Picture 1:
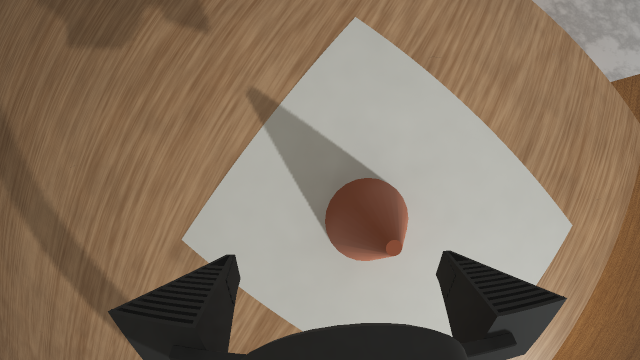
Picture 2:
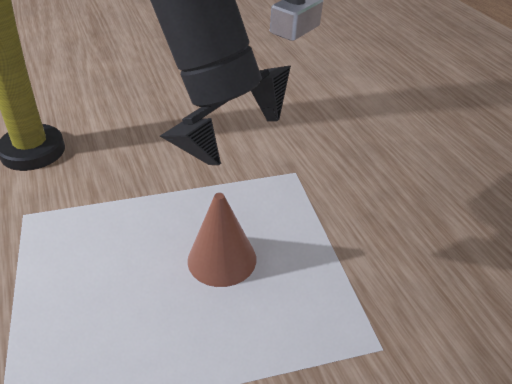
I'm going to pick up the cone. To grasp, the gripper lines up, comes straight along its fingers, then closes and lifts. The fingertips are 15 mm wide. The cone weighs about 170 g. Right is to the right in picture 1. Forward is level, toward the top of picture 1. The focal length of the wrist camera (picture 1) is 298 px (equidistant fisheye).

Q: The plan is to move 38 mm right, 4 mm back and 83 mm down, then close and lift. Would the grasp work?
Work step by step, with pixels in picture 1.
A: Open fingertips: (321, 236) and (442, 232)
Their height above the table: 69 mm
Way in: clear.
The fingers overlap it by 31 mm from their tips.
Width at the pads: 33 mm
Once gripped, the pads press on it about 20° from head-on.
Weight: about 170 g
Center of mass: (373, 226)
The pads can hold that.
Answer: Yes

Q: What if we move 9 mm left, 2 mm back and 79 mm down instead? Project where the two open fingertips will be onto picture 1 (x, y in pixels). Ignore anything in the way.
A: (254, 233) and (383, 232)

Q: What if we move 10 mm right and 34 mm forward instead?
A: (258, 191) and (463, 189)

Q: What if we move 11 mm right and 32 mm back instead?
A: (265, 330) and (451, 321)
